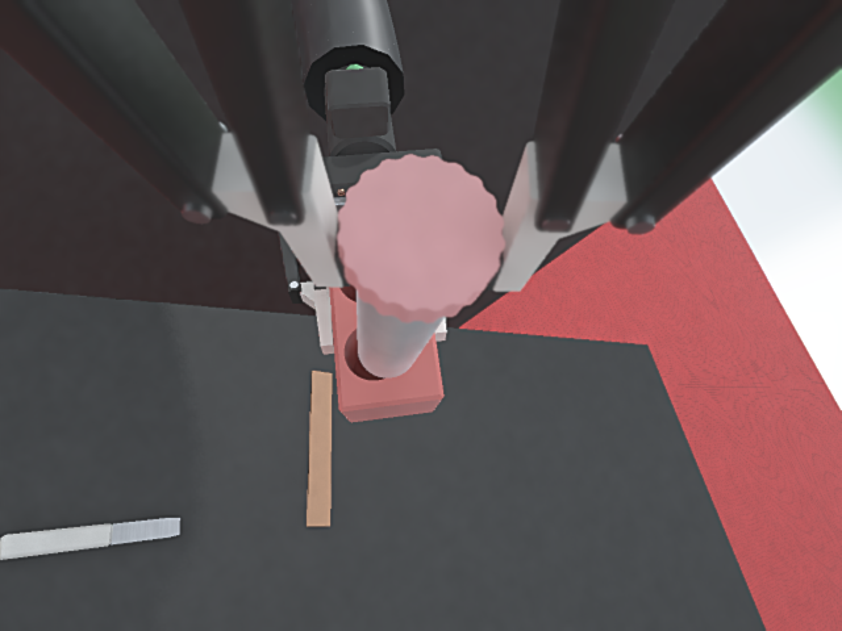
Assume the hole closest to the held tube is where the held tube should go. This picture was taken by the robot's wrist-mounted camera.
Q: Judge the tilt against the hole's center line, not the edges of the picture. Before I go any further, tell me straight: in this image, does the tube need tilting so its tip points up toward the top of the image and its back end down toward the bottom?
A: No

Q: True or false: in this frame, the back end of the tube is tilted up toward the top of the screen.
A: False

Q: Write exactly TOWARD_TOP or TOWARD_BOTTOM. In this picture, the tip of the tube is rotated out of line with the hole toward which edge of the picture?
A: TOWARD_TOP

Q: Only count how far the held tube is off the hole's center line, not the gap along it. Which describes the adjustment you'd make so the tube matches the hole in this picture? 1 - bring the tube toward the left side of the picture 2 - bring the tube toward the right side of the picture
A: 1

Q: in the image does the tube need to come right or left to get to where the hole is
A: left

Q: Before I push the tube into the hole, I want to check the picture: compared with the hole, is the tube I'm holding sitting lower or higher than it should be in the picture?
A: lower

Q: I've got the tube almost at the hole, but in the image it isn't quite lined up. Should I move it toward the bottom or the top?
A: top

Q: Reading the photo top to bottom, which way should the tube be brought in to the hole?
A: Toward the top

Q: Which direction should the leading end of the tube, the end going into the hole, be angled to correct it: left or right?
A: right

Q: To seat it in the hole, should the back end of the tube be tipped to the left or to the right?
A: left

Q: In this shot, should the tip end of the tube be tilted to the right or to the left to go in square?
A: It should be tilted to the right.
